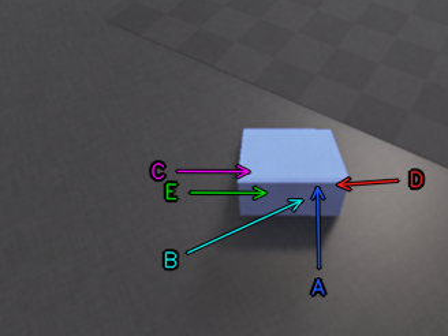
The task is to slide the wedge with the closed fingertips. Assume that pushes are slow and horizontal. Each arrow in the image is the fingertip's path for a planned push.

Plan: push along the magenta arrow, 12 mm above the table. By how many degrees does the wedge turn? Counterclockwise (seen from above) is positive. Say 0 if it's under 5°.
0
